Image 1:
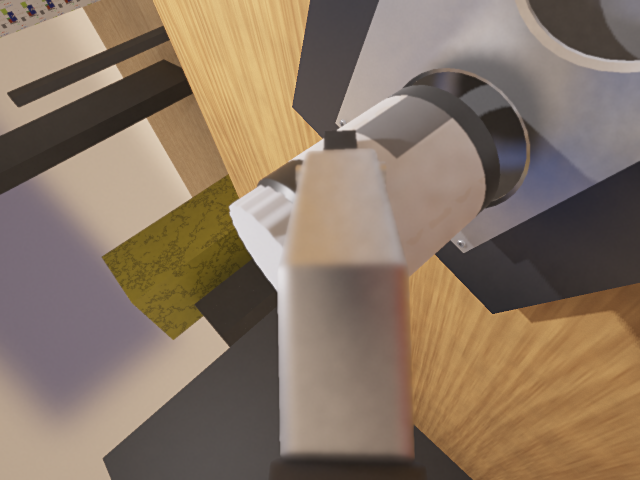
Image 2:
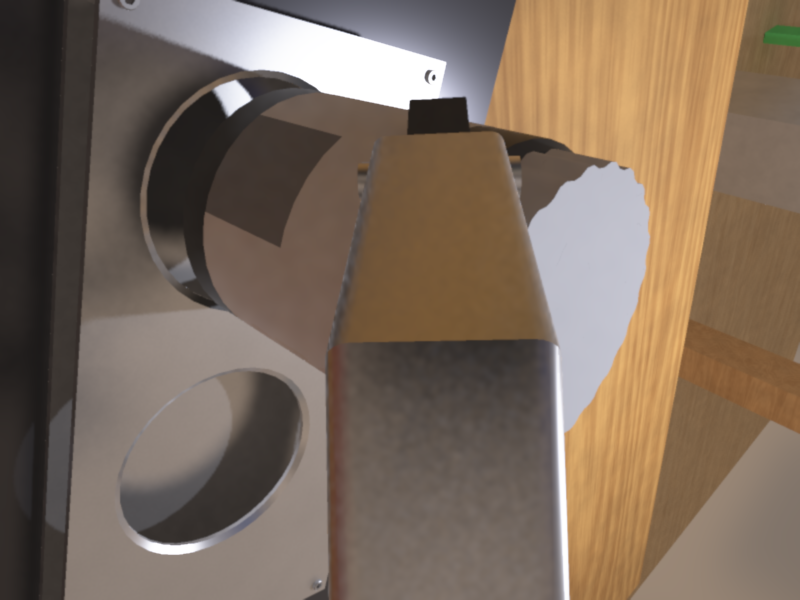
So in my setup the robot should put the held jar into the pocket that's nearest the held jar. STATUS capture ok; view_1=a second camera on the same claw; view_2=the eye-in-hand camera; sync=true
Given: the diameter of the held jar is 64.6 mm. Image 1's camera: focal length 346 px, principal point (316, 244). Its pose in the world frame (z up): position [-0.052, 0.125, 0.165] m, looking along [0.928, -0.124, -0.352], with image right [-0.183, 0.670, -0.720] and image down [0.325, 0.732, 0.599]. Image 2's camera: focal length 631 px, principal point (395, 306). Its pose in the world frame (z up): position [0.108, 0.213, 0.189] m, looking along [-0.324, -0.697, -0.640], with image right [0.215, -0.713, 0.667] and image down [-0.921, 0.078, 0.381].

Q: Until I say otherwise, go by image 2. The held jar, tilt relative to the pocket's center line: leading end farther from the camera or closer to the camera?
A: Closer
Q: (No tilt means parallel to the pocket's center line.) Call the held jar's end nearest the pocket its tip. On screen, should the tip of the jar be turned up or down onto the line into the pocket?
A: up
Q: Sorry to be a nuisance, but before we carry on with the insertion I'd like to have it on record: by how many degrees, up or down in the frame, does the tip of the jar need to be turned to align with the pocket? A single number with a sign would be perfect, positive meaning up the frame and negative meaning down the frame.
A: +3°
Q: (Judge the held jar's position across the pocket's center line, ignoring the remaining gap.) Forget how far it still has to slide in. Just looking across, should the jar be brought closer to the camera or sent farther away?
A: closer
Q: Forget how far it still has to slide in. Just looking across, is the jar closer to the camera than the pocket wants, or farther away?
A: farther away
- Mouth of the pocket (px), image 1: (450, 146)
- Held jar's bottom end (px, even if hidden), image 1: (433, 155)
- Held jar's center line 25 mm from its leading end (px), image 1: (395, 184)
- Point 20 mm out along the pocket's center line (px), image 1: (423, 169)
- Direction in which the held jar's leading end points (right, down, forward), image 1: [0.75, -0.58, 0.31]
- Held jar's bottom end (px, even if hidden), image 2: (288, 209)
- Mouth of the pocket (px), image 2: (262, 199)
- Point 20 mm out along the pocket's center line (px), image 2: (302, 219)
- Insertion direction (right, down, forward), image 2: [-0.67, -0.38, 0.64]
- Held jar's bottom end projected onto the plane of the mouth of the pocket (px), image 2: (267, 199)
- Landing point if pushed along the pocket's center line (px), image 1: (447, 143)
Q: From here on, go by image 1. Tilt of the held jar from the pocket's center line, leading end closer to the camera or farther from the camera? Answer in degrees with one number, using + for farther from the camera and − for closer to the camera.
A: -2
